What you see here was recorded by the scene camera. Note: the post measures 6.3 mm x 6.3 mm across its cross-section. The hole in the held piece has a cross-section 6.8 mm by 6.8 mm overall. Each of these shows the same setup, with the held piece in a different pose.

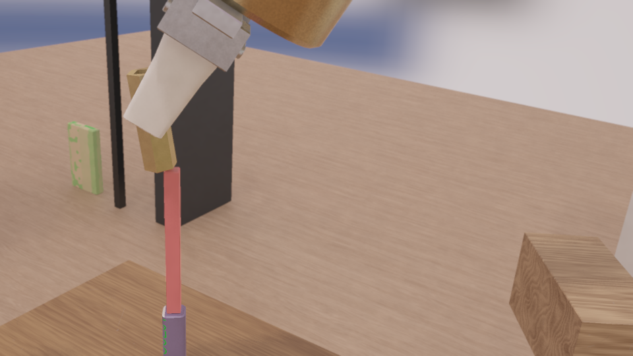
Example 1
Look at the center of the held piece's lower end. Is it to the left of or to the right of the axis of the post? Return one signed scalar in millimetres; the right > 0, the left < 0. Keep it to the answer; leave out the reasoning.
-4.5
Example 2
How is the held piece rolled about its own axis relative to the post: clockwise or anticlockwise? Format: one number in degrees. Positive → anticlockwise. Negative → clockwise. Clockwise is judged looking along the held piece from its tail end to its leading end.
-8
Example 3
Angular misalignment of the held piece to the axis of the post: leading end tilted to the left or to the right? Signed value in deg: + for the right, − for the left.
8
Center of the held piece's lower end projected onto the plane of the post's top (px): (161, 168)

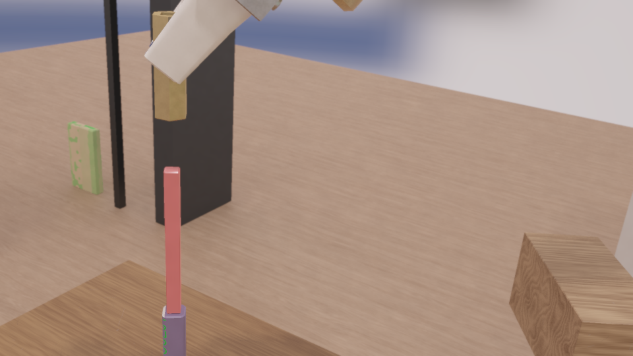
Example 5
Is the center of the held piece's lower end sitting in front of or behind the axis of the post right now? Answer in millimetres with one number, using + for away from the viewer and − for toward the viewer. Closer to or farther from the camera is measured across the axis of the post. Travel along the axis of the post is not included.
0.0
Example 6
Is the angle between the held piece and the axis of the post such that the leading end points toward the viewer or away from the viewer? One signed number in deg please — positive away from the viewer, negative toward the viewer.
0
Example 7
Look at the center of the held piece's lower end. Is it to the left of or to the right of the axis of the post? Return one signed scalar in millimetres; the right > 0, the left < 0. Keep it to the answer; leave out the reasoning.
0.0
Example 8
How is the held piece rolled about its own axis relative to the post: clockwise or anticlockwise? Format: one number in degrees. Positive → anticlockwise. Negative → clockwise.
0
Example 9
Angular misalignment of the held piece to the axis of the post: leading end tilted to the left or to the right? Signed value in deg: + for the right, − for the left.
0
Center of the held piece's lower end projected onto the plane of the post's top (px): (171, 169)

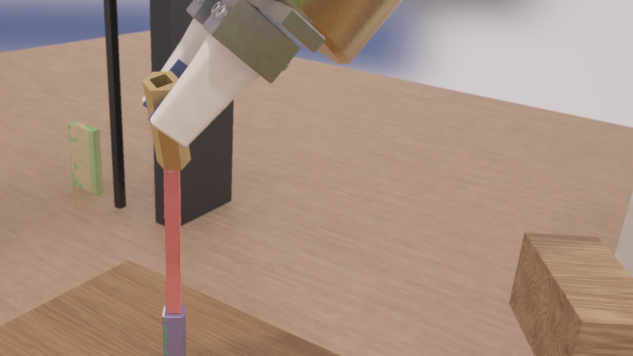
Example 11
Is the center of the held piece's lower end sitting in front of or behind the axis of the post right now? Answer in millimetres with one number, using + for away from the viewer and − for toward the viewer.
-0.7
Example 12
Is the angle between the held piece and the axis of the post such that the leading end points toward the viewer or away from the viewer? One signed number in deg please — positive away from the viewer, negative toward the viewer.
21
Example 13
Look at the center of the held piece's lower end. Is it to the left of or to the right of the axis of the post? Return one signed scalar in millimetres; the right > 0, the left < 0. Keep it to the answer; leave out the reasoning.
1.0
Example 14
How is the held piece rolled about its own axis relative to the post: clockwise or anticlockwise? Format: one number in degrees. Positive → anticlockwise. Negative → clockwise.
30
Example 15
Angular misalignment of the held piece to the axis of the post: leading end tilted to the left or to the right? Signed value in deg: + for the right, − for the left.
6
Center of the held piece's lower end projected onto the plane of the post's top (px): (174, 169)

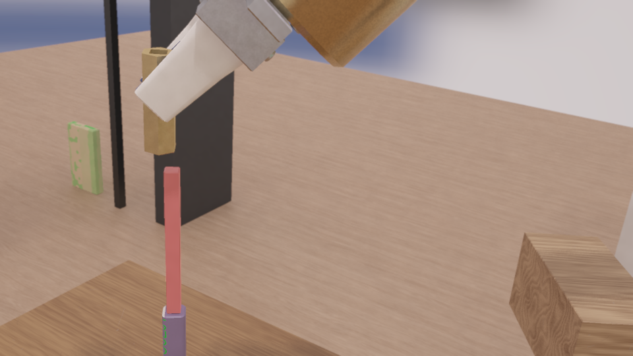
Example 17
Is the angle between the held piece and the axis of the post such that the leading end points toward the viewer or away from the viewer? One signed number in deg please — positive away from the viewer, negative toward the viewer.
3
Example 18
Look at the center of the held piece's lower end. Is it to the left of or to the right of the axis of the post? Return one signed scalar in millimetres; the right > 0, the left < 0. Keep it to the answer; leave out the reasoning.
-4.6
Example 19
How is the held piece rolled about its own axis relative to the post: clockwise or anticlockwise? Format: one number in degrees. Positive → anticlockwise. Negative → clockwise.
0
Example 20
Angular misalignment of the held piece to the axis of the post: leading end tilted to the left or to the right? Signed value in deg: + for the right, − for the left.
0
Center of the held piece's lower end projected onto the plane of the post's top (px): (160, 169)

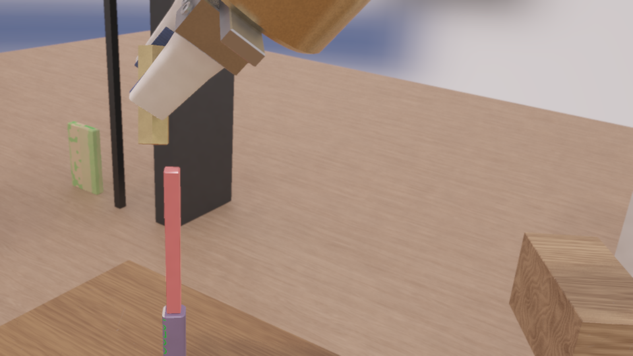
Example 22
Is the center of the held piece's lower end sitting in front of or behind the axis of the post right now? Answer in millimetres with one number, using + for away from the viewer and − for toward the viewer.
8.6
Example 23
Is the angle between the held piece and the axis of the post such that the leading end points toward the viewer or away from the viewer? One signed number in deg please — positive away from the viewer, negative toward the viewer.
-18
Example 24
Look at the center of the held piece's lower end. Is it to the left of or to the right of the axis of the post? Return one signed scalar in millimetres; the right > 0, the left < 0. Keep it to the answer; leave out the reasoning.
-7.4
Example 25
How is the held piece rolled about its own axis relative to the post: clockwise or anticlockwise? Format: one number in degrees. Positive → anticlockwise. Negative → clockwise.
2
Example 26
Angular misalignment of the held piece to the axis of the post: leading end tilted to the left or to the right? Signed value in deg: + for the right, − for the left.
-1
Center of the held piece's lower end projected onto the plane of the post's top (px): (153, 162)
